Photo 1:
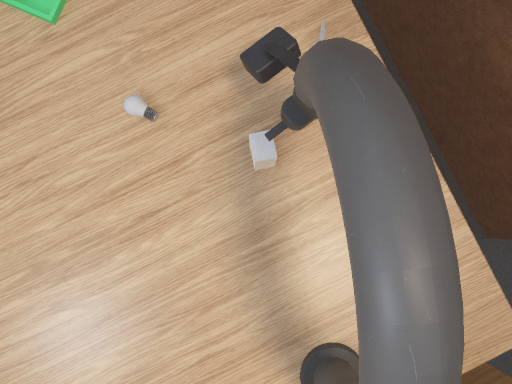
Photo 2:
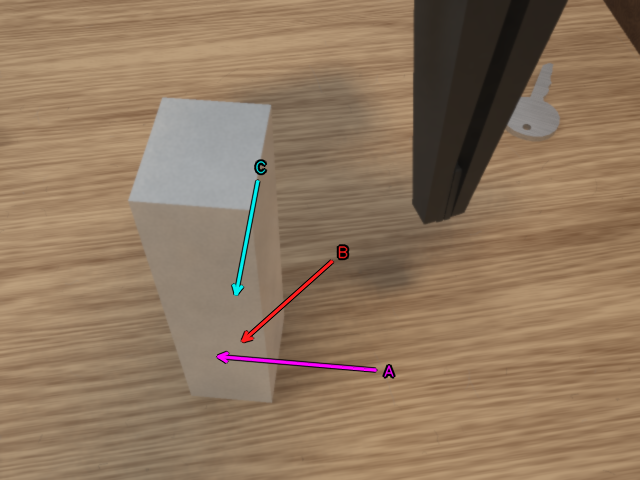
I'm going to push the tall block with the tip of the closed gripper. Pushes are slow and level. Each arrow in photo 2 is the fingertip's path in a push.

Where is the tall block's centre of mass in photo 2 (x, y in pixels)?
[225, 272]
